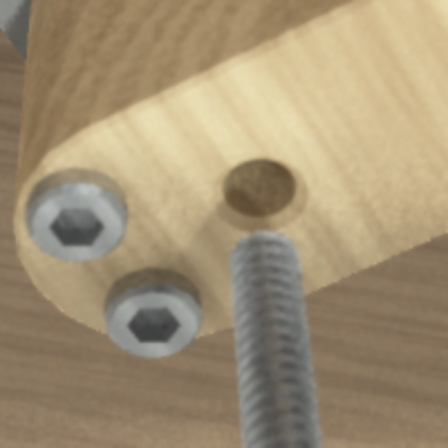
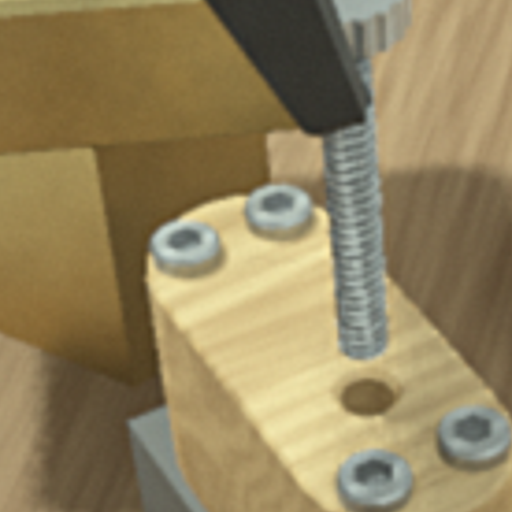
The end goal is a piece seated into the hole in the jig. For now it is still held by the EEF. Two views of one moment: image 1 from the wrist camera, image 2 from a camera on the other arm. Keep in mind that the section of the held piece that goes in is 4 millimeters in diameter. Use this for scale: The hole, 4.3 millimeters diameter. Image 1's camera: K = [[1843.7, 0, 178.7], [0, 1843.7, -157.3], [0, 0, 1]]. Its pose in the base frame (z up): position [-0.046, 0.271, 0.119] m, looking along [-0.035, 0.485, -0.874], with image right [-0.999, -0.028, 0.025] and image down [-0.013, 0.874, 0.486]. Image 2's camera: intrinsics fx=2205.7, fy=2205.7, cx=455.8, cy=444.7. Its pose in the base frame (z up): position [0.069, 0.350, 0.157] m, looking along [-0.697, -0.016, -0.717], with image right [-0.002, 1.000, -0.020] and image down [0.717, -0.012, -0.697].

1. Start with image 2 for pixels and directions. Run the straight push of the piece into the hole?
Yes. It's lined up and straight, so slide it straight in.
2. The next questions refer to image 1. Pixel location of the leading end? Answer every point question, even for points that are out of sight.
[264, 254]
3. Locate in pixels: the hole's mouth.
[259, 195]
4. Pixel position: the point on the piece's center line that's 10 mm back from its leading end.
[277, 389]
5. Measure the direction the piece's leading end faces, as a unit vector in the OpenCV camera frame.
[-0.02, -0.48, 0.87]
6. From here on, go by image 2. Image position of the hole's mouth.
[366, 392]
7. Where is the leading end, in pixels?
[363, 345]
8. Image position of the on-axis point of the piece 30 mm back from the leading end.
[340, 18]
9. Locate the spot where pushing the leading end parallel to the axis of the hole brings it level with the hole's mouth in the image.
[366, 392]
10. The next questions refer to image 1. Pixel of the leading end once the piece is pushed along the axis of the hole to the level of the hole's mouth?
[258, 195]
